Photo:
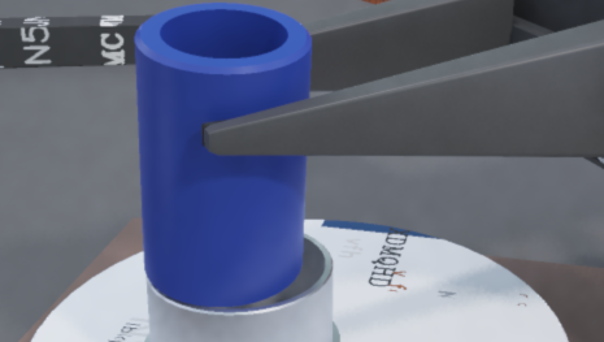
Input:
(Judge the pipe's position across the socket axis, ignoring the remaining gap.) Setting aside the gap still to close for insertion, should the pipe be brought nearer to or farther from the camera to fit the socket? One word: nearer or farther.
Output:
farther
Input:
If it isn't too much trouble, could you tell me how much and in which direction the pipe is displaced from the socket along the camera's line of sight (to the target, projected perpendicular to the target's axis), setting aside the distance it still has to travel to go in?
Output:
1.1 mm toward the camera
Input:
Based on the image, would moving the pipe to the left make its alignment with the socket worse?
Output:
Yes
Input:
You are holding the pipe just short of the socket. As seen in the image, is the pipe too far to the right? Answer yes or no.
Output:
No
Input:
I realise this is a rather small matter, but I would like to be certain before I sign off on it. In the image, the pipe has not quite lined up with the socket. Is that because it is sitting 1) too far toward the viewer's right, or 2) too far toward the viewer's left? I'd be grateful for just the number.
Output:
2
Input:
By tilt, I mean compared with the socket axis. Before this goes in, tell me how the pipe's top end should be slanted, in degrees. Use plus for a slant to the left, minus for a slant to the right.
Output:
+2°
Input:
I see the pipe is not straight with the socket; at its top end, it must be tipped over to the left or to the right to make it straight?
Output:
It must be tipped to the left.
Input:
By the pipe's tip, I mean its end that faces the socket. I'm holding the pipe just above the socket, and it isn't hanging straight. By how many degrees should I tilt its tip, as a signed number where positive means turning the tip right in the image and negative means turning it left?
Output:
2°
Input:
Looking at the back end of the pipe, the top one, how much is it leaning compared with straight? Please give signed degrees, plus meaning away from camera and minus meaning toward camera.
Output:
-6°
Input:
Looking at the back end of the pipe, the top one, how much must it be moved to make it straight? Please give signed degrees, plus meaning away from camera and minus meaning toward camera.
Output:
+6°
